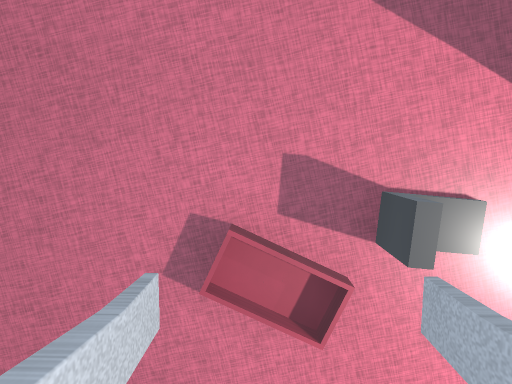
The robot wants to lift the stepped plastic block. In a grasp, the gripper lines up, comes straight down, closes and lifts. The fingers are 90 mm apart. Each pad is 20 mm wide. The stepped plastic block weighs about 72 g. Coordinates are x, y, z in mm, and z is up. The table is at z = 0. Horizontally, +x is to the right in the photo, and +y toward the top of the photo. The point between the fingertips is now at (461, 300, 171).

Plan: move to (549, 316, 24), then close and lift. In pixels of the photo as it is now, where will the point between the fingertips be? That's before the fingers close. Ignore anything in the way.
(387, 202)

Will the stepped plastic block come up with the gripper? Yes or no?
Yes

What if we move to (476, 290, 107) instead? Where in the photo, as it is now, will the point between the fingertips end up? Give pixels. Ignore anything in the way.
(306, 269)

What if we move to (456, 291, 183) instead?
(277, 347)

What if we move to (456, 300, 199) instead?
(281, 351)

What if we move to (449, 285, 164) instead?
(255, 336)
